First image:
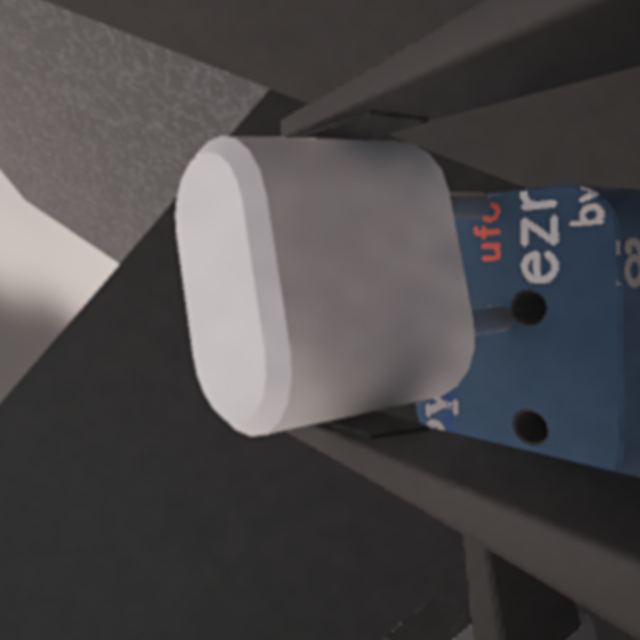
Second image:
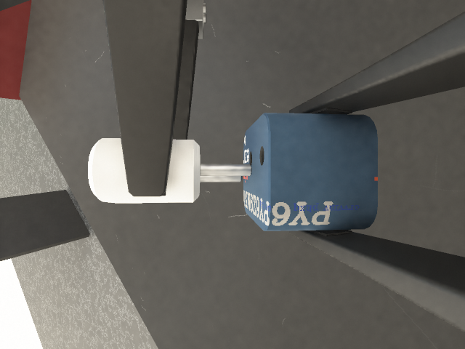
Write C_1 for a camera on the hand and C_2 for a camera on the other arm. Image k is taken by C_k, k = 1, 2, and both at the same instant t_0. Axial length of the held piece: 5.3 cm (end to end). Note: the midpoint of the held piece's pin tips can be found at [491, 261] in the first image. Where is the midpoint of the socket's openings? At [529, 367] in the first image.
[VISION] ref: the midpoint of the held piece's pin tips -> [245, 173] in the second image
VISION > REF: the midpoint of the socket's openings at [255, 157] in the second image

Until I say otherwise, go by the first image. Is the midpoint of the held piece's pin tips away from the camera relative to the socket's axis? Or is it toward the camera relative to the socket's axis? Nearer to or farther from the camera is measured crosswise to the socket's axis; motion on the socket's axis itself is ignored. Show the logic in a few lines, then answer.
The first image: tip at [491, 261], socket at [529, 367]
The second image: tip at [245, 173], socket at [255, 157]
Let g be the gap along the axis, d the offset away from the first image's camera, and s the offset downward in the first image
s ≈ -17.5 mm
In the first image it looks 1.3 mm out along the axis: 0.56 g + 0.82 d + 0.11 s = 1.3
In the second image it looks 4.0 mm out along the axis: 0.98 g - 0.03 d - 0.19 s = 4.0
Solving: g = 0.8 mm, d = 3.4 mm
=> away
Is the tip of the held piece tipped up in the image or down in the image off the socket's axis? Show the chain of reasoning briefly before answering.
Tip at [491, 261]
50 mm back along its center line: [235, 284]
If it were straight, that would be at [234, 264]
The difference has a component of 19.7 px down in the image
At about 7.51 px/mm, that's 19.7 / 7.51 = 2.6 mm
Its tail end leans asin(2.6 / 50) = 3° that way, so its tip points up in the image
=> up
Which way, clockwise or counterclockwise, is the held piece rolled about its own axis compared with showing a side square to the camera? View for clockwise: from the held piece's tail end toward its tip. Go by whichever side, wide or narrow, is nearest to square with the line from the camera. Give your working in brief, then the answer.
Across its tip, its midline runs from [478, 193] to [505, 330]
Square to the camera, that would run from [484, 191] to [498, 330]
So it's rolled about 5° counterclockwise
=> counterclockwise
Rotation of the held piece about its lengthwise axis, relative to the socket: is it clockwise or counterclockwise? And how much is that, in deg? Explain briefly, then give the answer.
Across its tip, its midline runs from [478, 193] to [505, 330]
Matched to the socket, that would run from [488, 191] to [494, 330]
So it's rolled about 9° counterclockwise
=> 9 deg counterclockwise
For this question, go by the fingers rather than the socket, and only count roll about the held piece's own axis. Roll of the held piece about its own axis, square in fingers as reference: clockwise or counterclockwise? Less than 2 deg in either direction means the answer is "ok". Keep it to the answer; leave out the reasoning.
counterclockwise
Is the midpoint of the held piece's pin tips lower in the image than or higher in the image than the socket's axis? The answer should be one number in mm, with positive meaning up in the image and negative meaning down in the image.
+17.5
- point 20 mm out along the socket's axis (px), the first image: [438, 378]
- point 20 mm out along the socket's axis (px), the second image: [195, 157]
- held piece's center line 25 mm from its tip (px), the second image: [182, 173]
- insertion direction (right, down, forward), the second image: [1.00, 0.00, 0.09]
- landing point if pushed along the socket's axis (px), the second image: [247, 173]
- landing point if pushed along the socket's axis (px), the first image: [494, 261]
